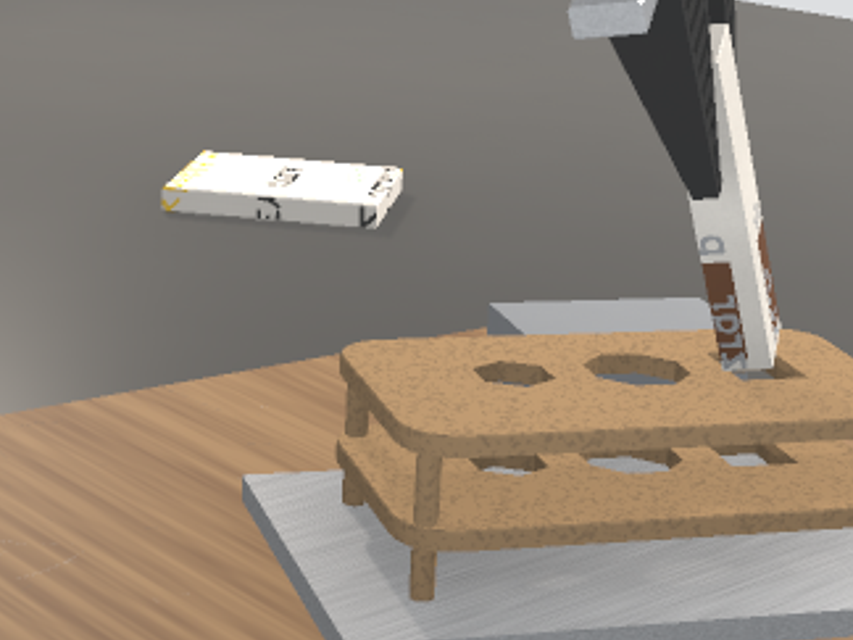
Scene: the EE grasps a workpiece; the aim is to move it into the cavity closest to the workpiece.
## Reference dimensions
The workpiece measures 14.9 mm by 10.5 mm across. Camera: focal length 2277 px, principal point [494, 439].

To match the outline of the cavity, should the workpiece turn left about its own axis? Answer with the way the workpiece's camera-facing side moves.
No
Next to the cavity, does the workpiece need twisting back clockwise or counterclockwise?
counterclockwise
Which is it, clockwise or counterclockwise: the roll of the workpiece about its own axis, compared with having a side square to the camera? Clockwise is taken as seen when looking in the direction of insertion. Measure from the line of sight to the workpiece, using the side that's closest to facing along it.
Clockwise
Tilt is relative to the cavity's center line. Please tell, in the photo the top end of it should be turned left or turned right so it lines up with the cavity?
right
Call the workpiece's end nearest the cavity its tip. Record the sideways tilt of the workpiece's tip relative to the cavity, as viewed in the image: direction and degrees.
Right, 13°
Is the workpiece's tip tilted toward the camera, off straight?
No.
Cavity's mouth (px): [755, 364]
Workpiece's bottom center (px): [751, 349]
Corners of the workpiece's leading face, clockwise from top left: [731, 329], [780, 326], [772, 369], [722, 372]
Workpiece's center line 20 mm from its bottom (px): [737, 271]
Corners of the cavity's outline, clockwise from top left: [712, 353], [766, 352], [800, 376], [744, 378]
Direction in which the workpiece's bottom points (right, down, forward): [0.21, 0.77, 0.60]
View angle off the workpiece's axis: 54°
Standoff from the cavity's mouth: 4.8 mm
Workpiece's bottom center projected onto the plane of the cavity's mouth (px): [749, 370]
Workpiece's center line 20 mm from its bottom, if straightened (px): [761, 257]
